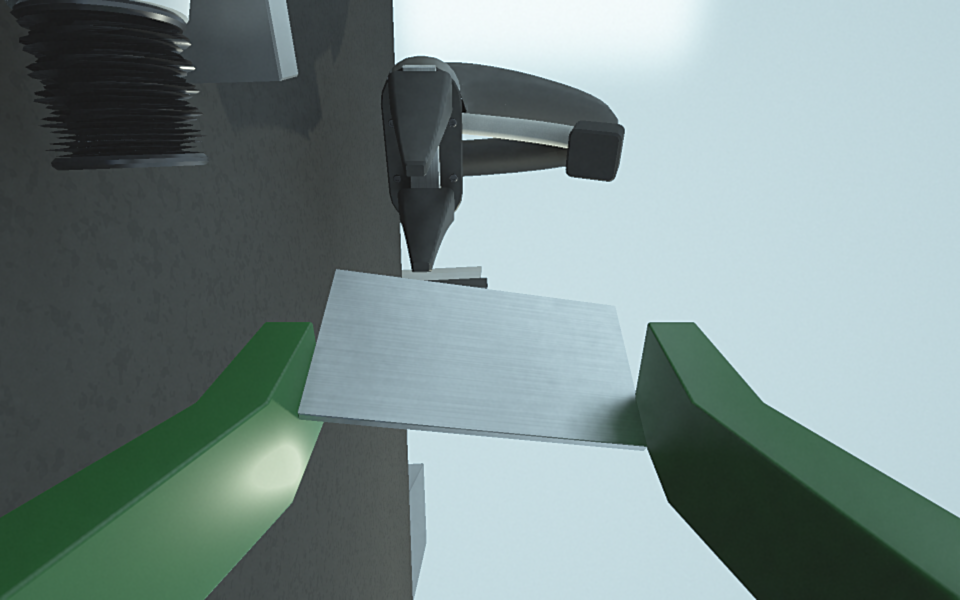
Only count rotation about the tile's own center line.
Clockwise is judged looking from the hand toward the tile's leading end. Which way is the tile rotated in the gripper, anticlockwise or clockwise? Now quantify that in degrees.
clockwise, 11°
